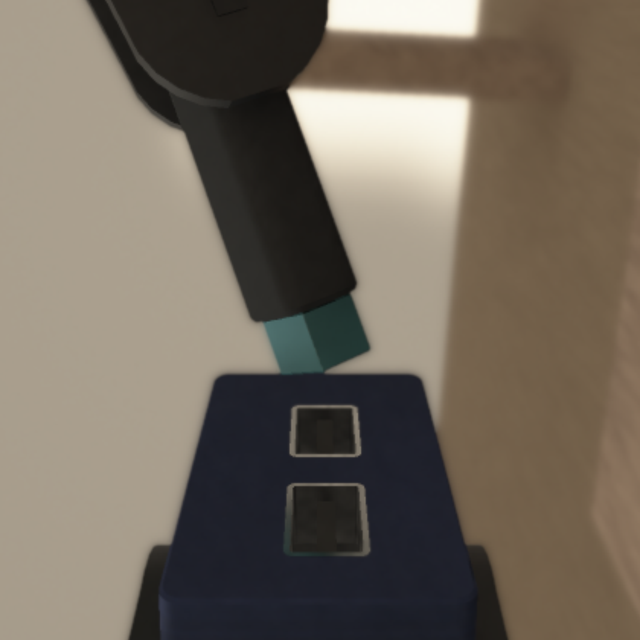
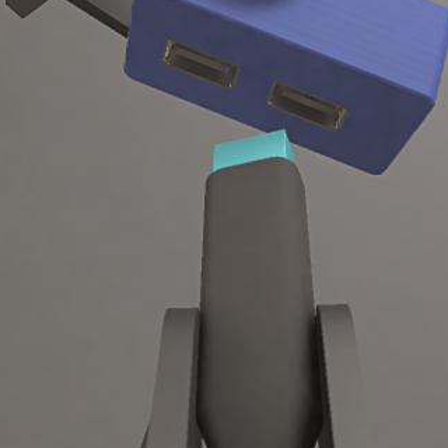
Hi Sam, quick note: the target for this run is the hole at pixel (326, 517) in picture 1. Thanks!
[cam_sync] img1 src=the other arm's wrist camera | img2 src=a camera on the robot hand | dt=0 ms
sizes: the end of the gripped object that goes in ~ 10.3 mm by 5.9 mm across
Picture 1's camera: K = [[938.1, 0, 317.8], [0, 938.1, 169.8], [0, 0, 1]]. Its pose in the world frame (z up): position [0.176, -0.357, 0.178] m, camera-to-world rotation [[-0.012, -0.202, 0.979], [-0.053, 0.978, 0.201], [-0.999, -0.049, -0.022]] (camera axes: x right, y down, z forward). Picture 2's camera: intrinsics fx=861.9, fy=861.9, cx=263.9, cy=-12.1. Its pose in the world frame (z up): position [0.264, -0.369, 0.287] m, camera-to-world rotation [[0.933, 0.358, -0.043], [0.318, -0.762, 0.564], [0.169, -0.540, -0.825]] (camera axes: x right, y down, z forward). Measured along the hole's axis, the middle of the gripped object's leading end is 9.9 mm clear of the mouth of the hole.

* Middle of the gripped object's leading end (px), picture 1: [325, 363]
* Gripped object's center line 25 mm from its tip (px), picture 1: [243, 134]
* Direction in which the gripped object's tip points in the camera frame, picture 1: [0.34, 0.94, -0.06]
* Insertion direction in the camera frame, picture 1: [0.00, 0.98, 0.20]
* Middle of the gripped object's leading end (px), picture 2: [254, 150]
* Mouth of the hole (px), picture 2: [200, 64]
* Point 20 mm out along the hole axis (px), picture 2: [147, 181]
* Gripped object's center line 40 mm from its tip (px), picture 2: [259, 430]
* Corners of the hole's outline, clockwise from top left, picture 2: [168, 39], [237, 66], [230, 88], [164, 62]
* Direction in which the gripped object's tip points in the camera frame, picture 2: [-0.02, -0.56, 0.83]
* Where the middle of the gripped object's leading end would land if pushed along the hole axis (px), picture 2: [275, 94]
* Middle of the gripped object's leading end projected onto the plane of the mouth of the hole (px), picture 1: [325, 452]
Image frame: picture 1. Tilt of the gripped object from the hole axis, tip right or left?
Right
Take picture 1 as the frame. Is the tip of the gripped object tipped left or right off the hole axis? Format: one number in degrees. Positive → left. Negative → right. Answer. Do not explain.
-20
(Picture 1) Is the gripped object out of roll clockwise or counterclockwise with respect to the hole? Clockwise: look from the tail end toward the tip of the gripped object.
Counterclockwise
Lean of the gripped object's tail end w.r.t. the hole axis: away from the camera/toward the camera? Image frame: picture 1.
Away
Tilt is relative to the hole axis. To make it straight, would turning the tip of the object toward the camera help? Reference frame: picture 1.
No
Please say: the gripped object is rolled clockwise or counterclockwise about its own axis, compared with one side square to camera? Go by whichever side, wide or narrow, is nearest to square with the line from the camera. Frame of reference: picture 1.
Counterclockwise
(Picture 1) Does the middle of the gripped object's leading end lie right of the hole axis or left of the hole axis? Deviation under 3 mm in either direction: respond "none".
none
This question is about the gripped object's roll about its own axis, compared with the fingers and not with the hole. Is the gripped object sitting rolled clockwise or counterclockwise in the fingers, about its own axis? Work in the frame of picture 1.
Counterclockwise
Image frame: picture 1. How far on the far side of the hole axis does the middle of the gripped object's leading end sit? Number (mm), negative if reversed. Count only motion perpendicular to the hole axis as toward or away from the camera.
12.1
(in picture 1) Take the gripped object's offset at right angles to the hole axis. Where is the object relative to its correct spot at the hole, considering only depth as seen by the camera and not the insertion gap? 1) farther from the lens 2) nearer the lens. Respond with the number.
1
